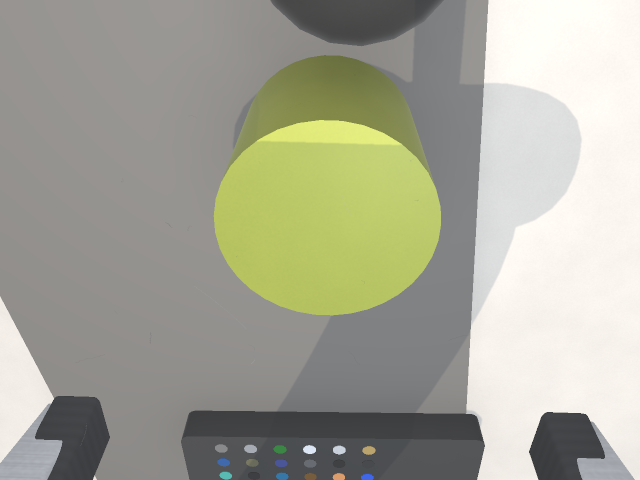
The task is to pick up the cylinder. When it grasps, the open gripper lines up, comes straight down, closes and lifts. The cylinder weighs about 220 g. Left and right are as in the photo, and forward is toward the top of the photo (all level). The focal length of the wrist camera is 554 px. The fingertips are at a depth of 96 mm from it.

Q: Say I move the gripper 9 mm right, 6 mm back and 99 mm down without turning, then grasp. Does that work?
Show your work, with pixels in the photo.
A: Open fingertips: (242, 186) and (467, 193)
Their height above the table: 46 mm
Way in: a finger hits the cylinder at (227, 204).
Answer: No
